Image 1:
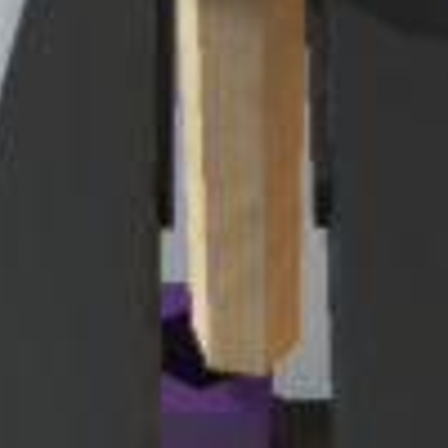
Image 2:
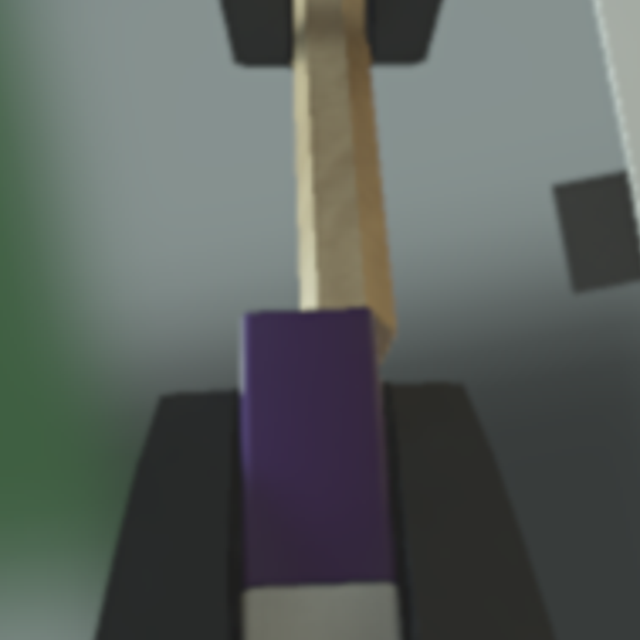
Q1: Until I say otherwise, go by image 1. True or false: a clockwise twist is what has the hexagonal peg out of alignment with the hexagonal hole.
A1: False

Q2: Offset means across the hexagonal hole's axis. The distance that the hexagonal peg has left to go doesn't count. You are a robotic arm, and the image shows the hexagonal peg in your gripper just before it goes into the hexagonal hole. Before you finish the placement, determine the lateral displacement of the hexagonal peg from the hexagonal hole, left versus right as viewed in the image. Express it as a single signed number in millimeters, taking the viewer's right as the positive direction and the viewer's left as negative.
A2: +4 mm
